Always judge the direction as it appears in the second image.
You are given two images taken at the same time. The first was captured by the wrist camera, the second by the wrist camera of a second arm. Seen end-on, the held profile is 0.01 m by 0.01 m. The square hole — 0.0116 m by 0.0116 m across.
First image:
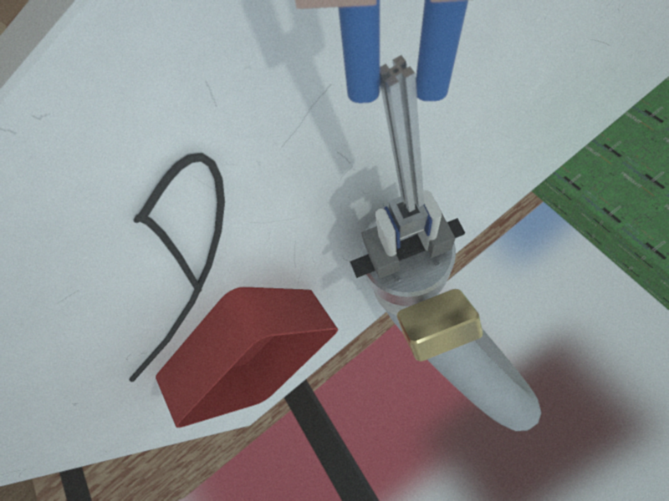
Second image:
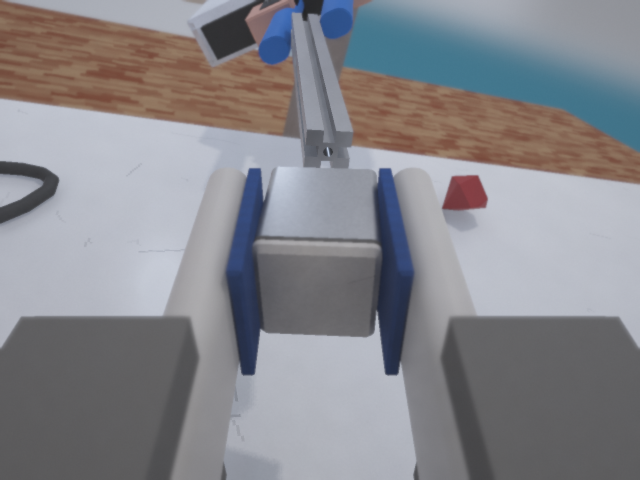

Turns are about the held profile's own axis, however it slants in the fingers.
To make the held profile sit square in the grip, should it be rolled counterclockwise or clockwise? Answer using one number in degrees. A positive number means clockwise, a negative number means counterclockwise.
-28.4
